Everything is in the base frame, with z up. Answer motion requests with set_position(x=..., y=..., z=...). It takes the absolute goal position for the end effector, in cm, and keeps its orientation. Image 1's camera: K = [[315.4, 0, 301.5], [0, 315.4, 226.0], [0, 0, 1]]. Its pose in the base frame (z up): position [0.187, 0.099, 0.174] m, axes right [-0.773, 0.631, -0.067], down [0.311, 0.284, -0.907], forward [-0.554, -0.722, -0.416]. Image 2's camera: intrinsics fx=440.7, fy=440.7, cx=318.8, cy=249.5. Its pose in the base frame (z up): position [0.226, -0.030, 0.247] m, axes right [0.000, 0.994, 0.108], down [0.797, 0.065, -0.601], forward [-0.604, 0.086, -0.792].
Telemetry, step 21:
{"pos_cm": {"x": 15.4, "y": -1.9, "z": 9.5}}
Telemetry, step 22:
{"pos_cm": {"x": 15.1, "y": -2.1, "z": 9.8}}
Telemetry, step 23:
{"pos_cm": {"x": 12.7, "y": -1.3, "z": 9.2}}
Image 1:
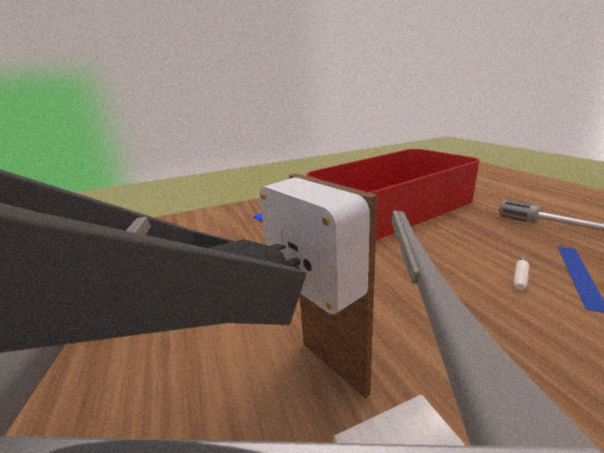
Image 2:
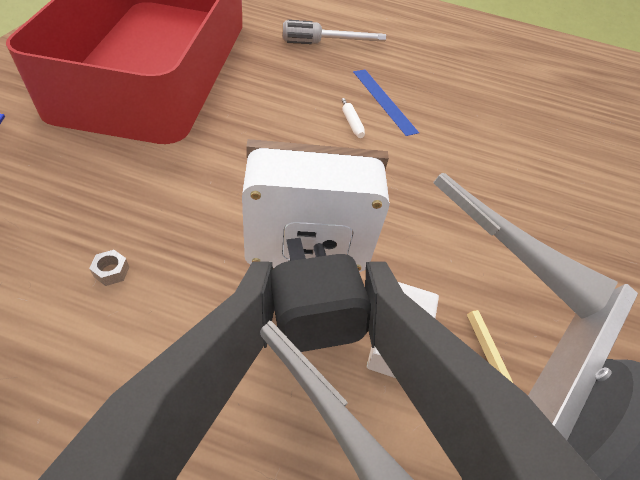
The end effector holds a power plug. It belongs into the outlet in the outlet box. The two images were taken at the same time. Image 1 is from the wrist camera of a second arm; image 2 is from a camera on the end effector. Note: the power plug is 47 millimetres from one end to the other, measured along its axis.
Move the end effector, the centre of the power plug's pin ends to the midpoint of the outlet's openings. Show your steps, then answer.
Now at {"x": 12.7, "y": -1.3, "z": 9.2}
Move by {"x": -0.3, "y": 0.5, "z": 0.0}
x: 12.7 - 0.3 = 12.4
y: -1.3 + 0.5 = -0.8
z: 9.2 + 0.0 = 9.2
=> set_position(x=12.4, y=-0.8, z=9.2)
